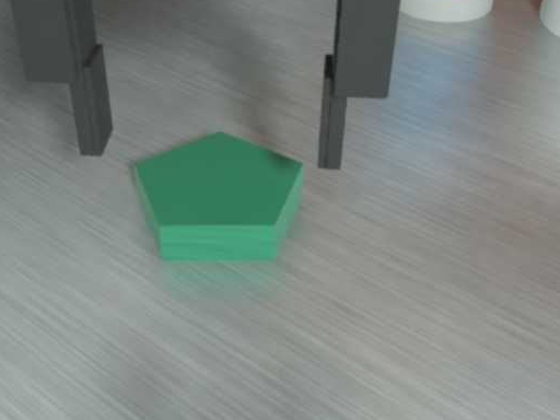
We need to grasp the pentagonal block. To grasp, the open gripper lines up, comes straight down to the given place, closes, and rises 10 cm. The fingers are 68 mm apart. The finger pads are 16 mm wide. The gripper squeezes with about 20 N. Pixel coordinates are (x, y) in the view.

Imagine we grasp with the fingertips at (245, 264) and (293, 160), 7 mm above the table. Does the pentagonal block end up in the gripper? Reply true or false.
true
